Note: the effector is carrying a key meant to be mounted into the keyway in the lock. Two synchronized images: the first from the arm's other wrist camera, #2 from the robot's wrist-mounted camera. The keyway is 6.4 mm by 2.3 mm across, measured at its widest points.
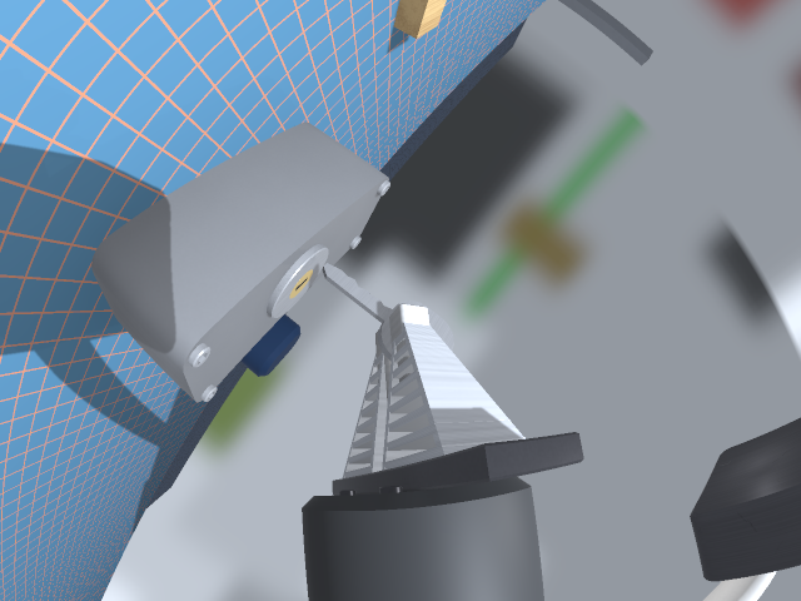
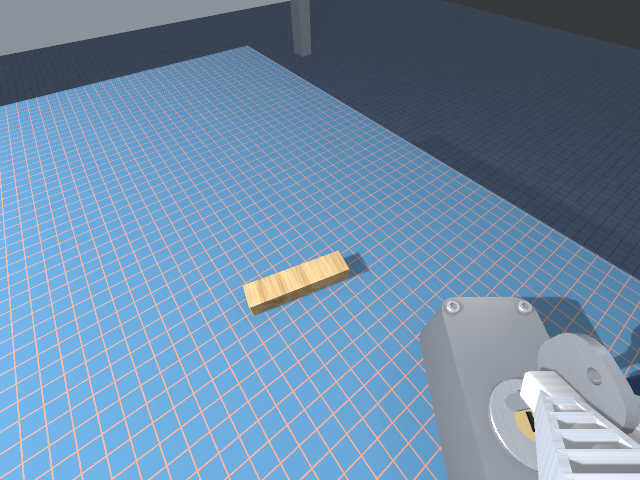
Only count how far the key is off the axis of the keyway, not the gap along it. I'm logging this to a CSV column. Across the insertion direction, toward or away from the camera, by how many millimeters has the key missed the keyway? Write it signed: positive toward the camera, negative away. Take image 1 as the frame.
3.7
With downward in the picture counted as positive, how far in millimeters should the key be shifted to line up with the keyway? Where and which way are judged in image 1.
+9.2 mm
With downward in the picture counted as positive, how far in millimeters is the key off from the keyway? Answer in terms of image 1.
-9.2 mm
